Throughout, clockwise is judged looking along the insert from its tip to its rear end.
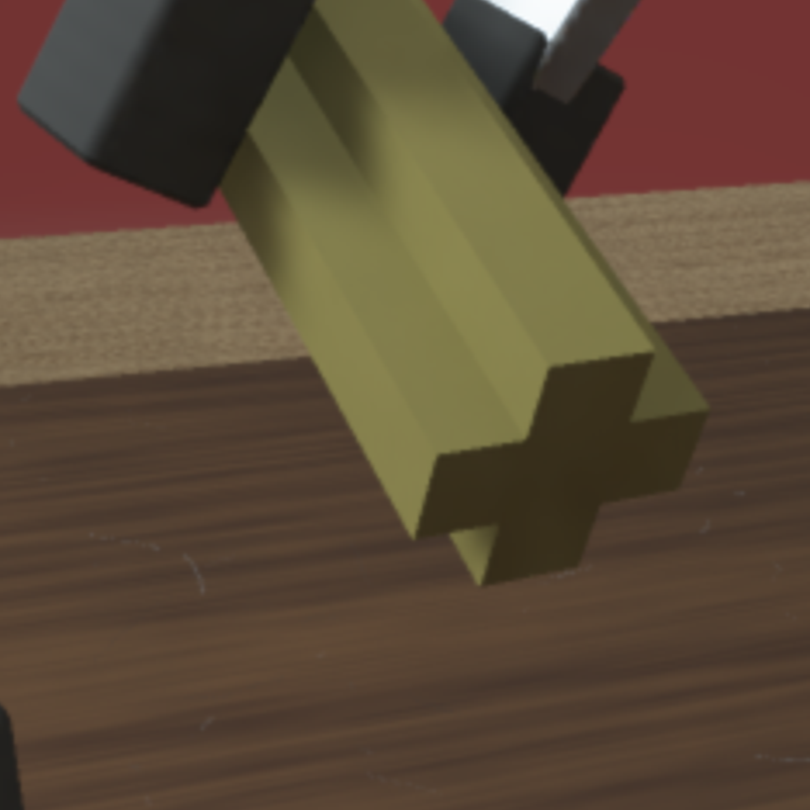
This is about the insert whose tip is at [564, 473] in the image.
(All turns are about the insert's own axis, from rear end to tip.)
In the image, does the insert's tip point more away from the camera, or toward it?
toward
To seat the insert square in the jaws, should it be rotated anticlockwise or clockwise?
clockwise
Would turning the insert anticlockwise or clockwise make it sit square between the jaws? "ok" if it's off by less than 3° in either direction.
clockwise
